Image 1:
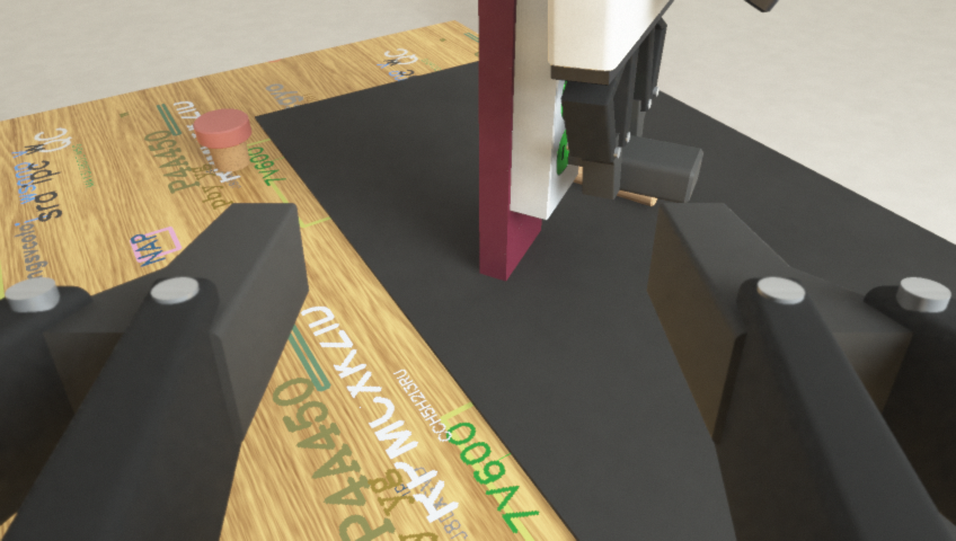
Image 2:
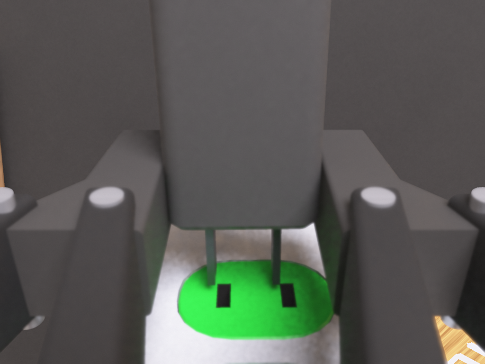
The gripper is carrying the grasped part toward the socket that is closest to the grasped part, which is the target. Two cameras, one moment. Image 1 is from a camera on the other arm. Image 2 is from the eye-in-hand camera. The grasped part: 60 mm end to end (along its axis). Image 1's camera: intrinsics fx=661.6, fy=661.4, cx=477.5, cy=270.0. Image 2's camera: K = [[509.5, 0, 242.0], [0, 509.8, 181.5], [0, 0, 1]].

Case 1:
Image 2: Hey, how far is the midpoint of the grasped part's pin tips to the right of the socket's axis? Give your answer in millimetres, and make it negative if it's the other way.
-2.4
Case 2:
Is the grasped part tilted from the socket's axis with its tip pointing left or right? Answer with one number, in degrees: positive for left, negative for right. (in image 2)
-1
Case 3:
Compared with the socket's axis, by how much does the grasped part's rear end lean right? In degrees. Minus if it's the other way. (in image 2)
-1
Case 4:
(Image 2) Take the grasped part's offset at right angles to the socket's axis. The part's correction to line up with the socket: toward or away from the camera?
Toward
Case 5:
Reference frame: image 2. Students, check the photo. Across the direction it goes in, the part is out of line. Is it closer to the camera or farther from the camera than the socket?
Farther
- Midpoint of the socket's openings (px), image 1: (567, 146)
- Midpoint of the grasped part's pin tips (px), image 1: (572, 151)
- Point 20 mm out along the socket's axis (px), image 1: (607, 155)
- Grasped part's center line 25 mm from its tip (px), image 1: (621, 161)
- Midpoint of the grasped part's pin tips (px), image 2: (244, 276)
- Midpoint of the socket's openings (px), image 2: (255, 295)
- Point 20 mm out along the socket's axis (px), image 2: (257, 205)
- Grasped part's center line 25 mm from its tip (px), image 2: (242, 163)
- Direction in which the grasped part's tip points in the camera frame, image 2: [0.01, 0.90, 0.44]
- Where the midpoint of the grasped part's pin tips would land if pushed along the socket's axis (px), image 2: (243, 284)
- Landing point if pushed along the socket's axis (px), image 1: (568, 150)
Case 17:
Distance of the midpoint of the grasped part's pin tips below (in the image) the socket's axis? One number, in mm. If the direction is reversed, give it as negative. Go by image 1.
1.8
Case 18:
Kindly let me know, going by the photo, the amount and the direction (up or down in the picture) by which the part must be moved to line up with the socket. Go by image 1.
Up, 1.8 mm
